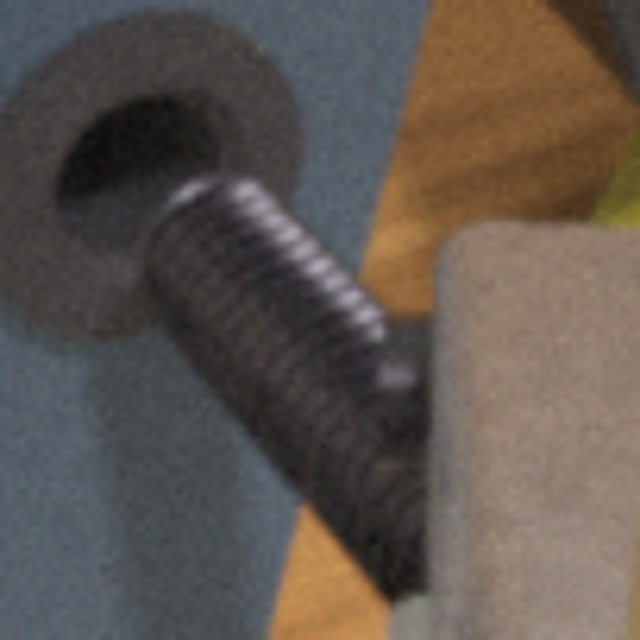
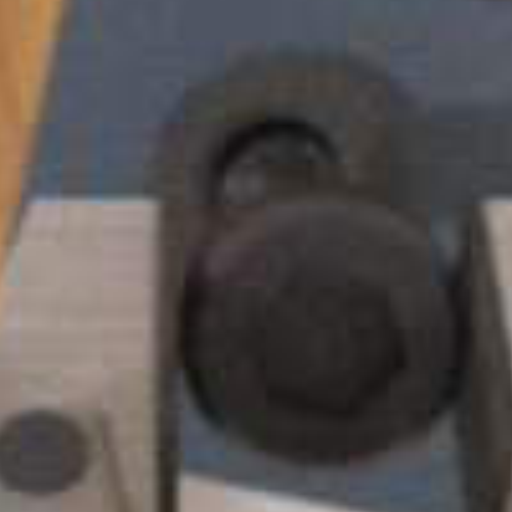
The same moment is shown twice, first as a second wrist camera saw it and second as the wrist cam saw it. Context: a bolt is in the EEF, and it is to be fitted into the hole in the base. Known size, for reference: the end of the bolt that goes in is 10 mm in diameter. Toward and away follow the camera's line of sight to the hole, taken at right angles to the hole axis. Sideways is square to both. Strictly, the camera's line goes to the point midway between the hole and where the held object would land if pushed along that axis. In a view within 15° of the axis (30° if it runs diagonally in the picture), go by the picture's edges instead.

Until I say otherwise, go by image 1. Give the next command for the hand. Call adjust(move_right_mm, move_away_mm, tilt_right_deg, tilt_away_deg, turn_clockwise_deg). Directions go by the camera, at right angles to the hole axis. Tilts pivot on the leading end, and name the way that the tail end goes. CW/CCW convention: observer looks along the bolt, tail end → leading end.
adjust(-0.4, -0.1, 0, 0, 0)
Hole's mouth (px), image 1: (146, 187)
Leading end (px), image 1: (206, 247)
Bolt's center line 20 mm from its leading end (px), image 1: (386, 450)
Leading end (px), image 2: (283, 197)
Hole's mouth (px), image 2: (279, 185)
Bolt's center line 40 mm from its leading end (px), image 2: (324, 334)
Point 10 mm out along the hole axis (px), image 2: (286, 209)
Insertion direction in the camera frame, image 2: [-0.01, -0.17, 0.98]
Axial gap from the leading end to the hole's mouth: 7.2 mm
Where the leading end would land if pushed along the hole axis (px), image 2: (279, 180)
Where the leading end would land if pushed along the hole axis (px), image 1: (152, 185)
